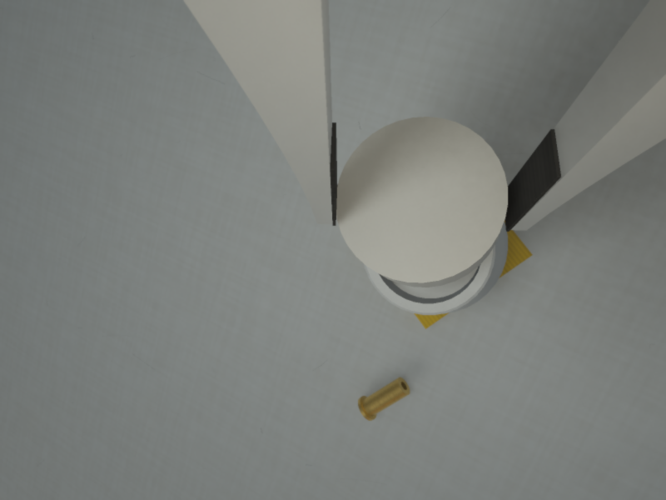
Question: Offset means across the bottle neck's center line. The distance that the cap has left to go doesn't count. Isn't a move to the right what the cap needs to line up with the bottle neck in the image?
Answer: Yes
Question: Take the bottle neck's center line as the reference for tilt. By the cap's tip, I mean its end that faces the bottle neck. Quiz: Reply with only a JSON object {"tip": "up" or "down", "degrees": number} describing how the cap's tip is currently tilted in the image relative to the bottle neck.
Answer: {"tip": "down", "degrees": 13}
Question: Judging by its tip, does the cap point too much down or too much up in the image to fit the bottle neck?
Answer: down
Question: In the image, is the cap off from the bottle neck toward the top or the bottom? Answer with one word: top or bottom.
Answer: top
